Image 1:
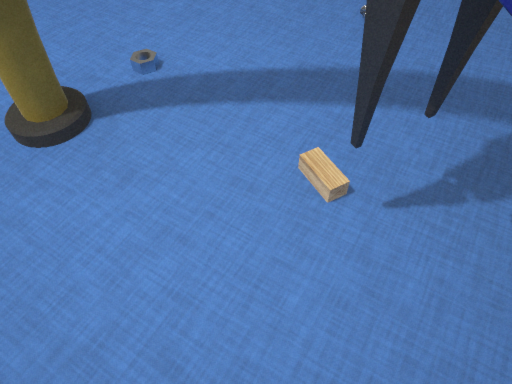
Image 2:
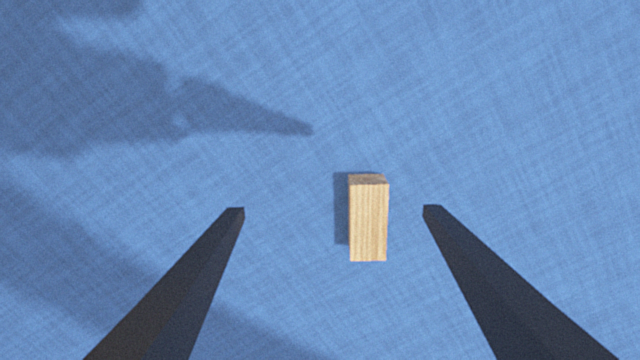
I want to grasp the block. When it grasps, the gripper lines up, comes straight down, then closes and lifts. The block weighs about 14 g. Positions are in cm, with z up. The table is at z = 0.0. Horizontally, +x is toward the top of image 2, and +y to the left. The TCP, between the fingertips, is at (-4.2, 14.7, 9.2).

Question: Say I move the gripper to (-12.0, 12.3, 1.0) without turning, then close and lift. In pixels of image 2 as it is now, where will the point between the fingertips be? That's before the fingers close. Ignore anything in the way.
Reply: (364, 262)

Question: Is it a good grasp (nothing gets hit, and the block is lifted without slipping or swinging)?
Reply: No
